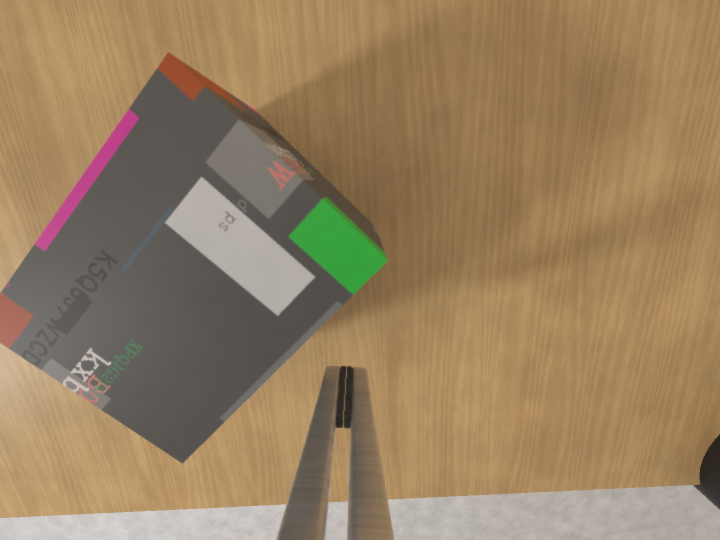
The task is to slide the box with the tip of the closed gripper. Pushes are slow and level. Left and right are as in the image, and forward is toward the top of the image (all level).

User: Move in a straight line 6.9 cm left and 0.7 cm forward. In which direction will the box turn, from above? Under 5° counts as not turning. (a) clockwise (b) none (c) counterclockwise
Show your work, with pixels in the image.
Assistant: The push goes from (346, 371) to (181, 356).
In the image, it goes mostly left.
The center of mass is at (223, 265). Projected to the push's height, it's at (217, 268).
The push's line passes below the center of mass.
Pushing left, below the center of mass, turns it clockwise.
Answer: a
